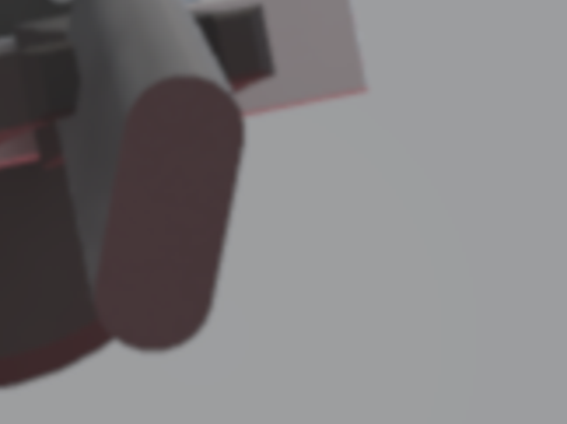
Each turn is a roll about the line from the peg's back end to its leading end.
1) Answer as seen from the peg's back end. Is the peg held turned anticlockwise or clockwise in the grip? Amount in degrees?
Anticlockwise, 18°
